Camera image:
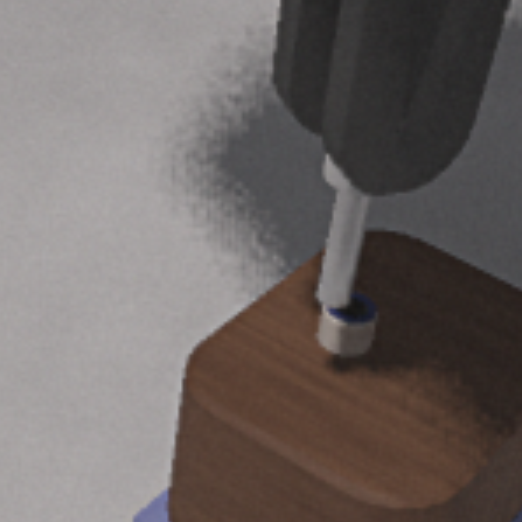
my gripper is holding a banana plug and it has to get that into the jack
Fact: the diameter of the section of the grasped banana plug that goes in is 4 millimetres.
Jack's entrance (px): (351, 307)
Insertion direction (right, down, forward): [-0.12, 0.75, 0.65]
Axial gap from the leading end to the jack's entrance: 8.9 mm
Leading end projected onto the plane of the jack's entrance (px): (321, 357)

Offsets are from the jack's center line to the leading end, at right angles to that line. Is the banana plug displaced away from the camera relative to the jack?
No

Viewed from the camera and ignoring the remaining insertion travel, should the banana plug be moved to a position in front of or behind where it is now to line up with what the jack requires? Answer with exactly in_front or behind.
behind

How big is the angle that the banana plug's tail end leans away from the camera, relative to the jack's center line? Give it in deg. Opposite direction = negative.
0.0
